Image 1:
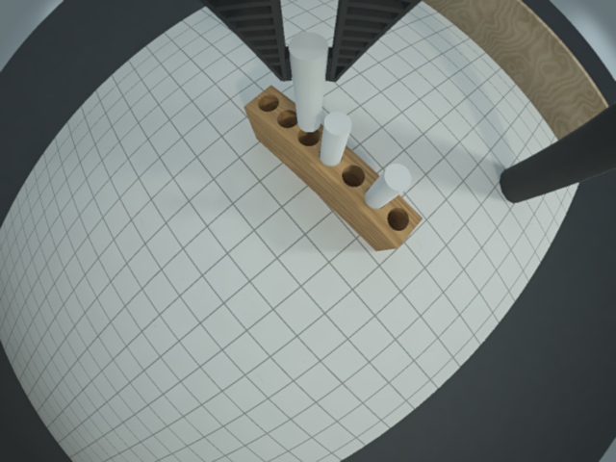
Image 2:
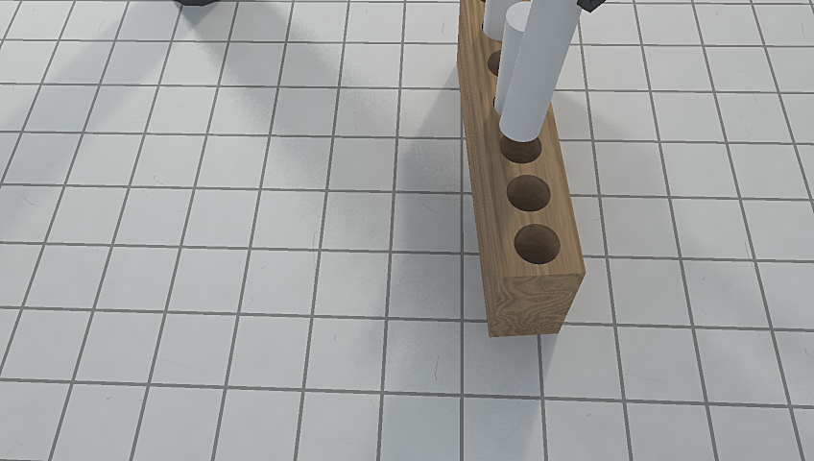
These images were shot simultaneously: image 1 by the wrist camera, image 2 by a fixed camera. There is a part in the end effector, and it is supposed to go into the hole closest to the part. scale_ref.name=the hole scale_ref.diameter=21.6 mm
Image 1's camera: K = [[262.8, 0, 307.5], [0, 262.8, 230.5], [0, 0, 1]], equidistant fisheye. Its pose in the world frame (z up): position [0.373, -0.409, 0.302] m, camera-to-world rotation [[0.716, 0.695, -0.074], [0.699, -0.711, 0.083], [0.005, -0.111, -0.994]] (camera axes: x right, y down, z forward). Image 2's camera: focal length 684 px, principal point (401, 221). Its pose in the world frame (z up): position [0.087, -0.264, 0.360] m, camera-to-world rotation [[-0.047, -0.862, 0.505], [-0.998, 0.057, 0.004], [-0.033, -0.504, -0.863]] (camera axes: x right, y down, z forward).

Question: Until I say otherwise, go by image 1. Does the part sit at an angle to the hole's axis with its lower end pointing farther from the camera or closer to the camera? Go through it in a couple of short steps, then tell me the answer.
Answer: If it were straight, the part would be seen about 30° from end-on
It's seen about 22° from end-on
Its top leans 30 - 22 = 8° closer to the camera, so its lower end points farther from the camera
=> Farther
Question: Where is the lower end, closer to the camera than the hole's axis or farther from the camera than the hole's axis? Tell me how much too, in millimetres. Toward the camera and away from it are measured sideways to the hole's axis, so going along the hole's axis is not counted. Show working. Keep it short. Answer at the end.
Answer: Image 1: lower end at (309, 122), hole at (308, 136)
Image 2: lower end at (519, 128), hole at (520, 146)
Let g be the gap along the axis, d the offset away from image 1's camera, and s the offset to the right in image 1
s ≈ 0.1 mm
In image 1 it looks 12.8 mm out along the axis: 0.45 g + 0.89 d = 12.8
In image 2 it looks 8.5 mm out along the axis: 0.6 g - 0.69 d + 0.4 s = 8.5
Solving: g = 19.4 mm, d = 4.6 mm
=> Farther, 4.6 mm
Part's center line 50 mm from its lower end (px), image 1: (308, 96)
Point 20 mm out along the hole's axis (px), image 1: (309, 126)
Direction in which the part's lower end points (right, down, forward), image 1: [0.01, -0.03, 1.00]
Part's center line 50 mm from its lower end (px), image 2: (544, 46)
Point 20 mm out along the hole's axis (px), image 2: (525, 121)
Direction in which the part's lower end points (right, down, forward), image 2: [-0.07, 0.58, 0.81]
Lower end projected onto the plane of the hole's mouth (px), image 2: (514, 151)
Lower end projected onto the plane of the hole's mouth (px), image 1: (309, 132)
